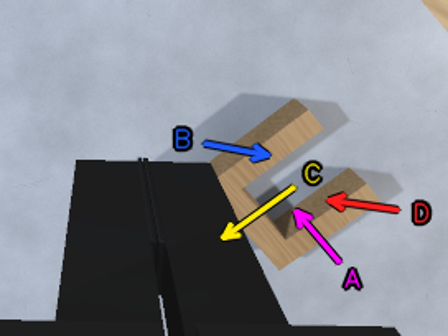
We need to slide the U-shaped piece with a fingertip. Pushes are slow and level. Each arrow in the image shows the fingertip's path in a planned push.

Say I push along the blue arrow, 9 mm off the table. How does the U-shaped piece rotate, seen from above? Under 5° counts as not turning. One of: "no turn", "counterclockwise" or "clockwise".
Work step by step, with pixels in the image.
The push goes from (205, 143) to (267, 155).
In the image, it goes mostly right.
The center of mass is at (277, 191).
The push's line passes above the center of mass.
Pushing right, above the center of mass, turns it clockwise.
Answer: clockwise
